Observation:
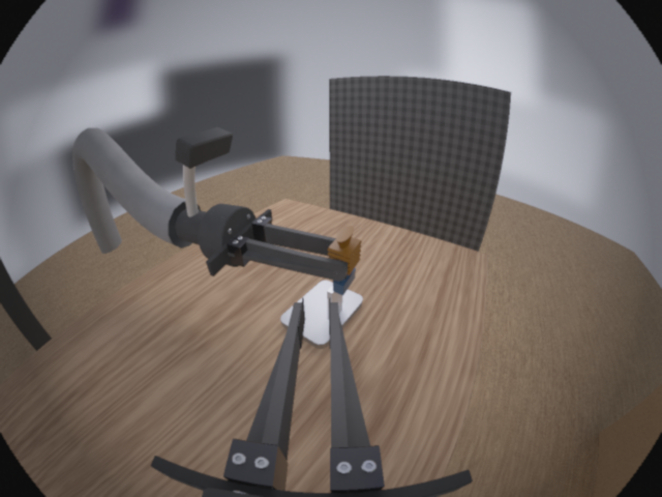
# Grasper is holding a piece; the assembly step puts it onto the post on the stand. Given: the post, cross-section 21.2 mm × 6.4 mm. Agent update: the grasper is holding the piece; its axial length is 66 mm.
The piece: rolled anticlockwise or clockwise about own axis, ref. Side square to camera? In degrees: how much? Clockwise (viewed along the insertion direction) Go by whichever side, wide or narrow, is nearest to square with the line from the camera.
Clockwise, 27°

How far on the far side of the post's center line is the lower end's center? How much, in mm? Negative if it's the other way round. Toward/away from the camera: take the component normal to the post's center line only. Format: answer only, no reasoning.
-2.1

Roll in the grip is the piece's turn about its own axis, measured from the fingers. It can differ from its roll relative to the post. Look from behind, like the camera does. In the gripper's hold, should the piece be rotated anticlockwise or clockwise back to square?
It should be rotated anticlockwise by 12 degrees.

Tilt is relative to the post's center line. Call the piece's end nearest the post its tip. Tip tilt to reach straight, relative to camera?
9° toward the camera.

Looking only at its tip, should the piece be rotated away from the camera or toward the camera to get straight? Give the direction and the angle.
Toward the camera, 9°

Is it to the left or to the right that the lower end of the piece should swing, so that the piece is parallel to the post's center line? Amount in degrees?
Left, 1°

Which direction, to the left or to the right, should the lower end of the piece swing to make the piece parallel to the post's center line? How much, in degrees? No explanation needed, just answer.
Left, 1°
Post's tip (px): (335, 286)
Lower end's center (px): (344, 284)
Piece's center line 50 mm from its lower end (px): (345, 247)
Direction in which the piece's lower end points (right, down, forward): [0.03, 0.76, 0.66]
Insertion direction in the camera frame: [0.00, 0.85, 0.53]
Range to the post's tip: 24.7 cm
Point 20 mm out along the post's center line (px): (335, 271)
